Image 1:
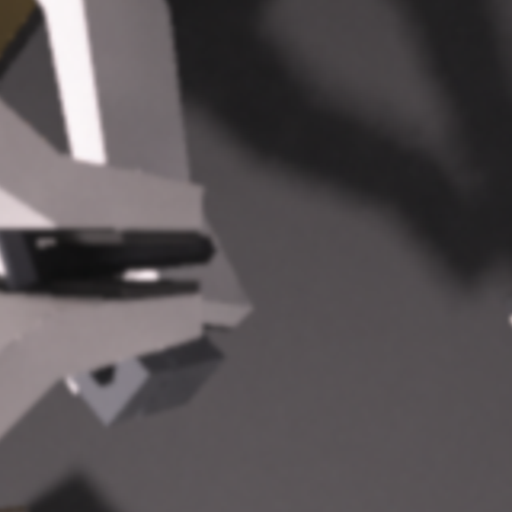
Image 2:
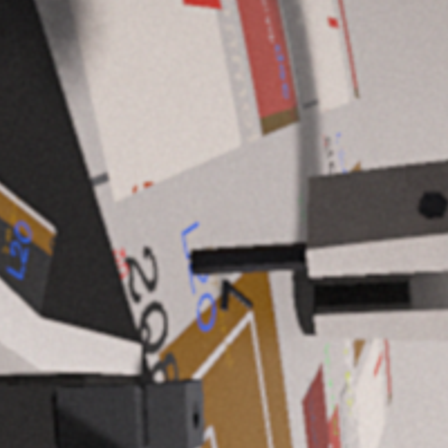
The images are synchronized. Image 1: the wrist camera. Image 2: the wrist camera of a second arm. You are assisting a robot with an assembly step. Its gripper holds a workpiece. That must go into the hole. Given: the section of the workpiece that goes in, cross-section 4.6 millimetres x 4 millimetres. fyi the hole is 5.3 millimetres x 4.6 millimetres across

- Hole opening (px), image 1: (102, 371)
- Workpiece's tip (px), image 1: (203, 248)
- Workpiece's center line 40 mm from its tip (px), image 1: (15, 266)
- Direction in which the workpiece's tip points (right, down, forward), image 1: [0.52, -0.03, 0.86]
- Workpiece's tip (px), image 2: (191, 262)
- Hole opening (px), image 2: (195, 415)
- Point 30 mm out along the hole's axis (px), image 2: (379, 412)
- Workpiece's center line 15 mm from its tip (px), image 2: (281, 257)
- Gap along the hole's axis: 0.2 mm
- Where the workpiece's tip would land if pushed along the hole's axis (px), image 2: (189, 262)
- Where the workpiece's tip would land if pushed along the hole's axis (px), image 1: (204, 248)
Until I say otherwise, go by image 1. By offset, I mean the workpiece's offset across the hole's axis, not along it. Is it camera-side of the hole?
Yes.
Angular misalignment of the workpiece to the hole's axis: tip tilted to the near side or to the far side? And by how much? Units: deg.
Far side, 1°
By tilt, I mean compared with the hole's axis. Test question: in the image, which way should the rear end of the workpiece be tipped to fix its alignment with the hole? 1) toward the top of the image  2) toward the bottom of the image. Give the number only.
1
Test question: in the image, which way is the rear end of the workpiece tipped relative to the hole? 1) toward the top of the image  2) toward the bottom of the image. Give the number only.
2
